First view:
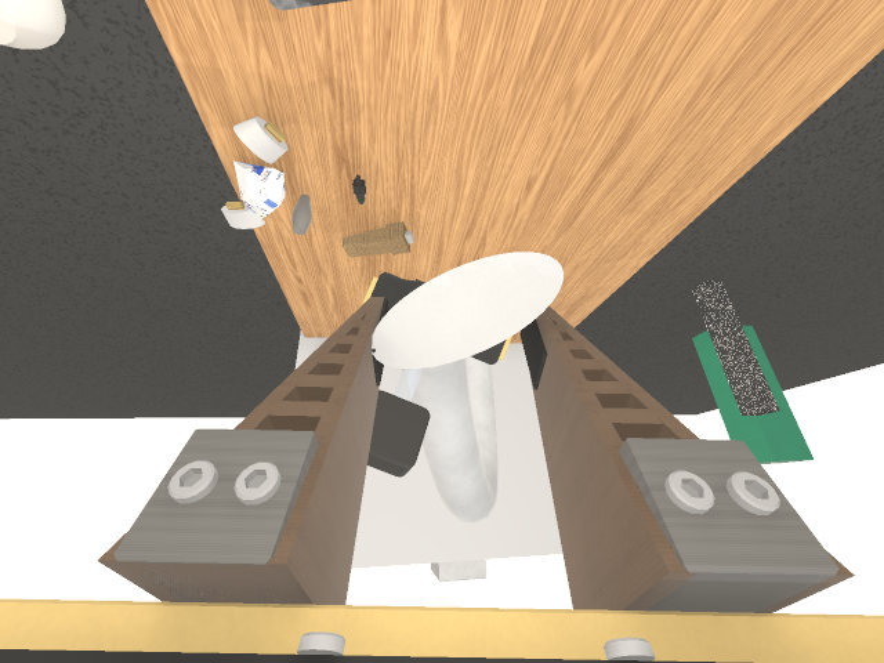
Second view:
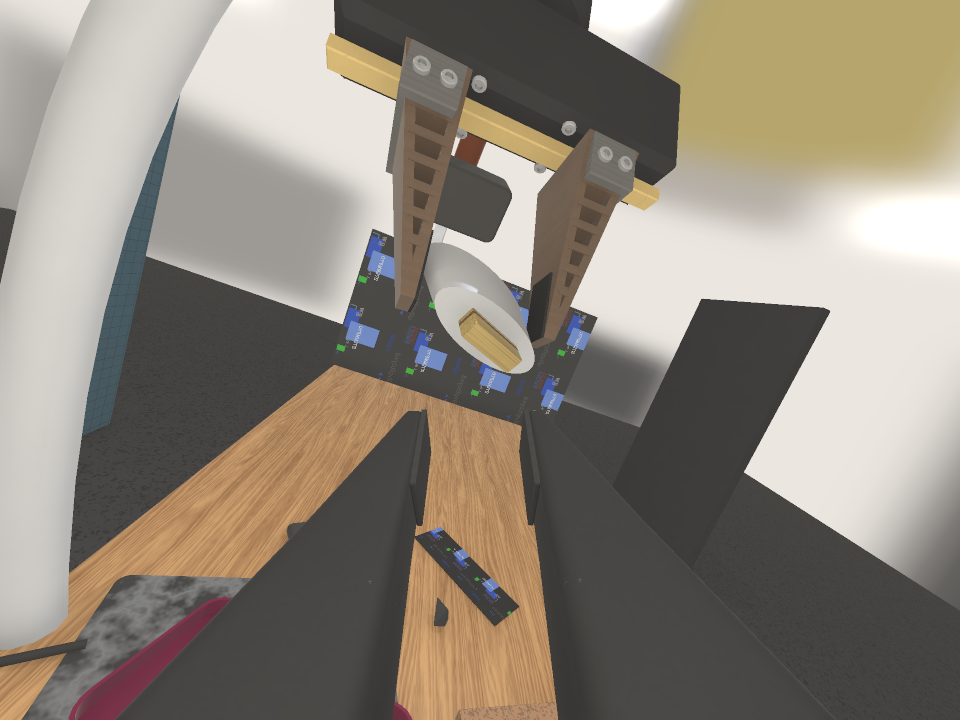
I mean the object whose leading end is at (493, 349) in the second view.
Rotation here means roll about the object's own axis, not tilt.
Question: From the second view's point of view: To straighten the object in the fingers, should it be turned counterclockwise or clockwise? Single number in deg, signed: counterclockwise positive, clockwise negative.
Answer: 26
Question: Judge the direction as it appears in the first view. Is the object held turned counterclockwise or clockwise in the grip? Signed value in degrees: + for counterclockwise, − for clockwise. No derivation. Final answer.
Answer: 26
